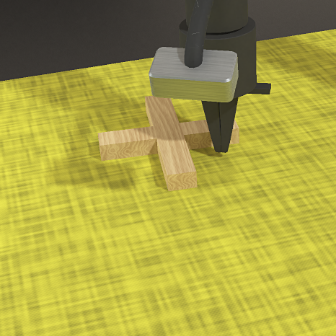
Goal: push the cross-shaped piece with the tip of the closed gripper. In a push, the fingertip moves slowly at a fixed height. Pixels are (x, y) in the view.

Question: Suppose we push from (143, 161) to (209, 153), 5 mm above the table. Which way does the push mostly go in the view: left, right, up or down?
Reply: right

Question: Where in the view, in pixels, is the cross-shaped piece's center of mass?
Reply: (168, 138)

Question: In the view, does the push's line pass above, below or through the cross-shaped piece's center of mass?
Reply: Below it

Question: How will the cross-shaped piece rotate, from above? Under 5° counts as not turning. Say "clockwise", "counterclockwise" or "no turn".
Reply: counterclockwise
